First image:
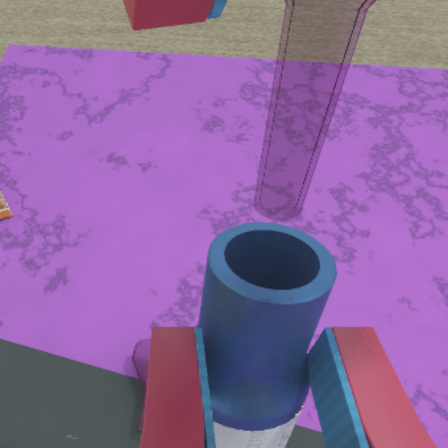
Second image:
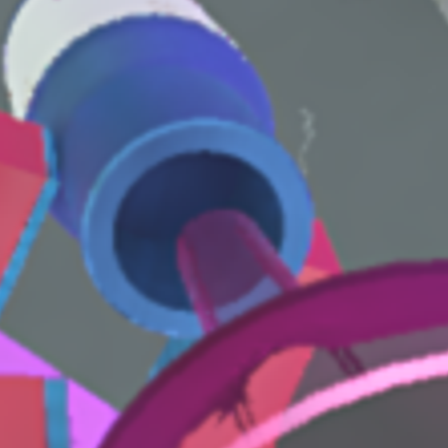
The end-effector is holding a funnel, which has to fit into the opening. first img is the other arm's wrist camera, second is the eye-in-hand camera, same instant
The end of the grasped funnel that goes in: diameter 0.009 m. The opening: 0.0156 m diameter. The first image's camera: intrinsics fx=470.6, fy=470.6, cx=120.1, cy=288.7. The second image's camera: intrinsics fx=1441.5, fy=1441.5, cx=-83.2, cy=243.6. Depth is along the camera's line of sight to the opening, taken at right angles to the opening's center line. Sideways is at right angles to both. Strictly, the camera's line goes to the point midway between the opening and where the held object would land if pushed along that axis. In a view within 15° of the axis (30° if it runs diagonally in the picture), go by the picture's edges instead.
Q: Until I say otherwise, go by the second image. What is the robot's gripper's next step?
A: It's lined up and straight, so slide it straight in.
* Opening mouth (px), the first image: x=271, y=257
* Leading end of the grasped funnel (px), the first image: x=277, y=206
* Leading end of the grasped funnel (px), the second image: x=219, y=250
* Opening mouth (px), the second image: x=198, y=232
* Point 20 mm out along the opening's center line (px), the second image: x=245, y=320
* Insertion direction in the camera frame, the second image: [0.00, -0.35, 0.94]
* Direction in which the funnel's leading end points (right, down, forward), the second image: [0.00, -0.35, 0.94]
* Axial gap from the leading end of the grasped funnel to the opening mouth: 9 mm
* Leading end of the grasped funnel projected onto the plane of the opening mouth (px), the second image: x=199, y=215
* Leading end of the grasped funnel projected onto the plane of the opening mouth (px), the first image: x=266, y=251
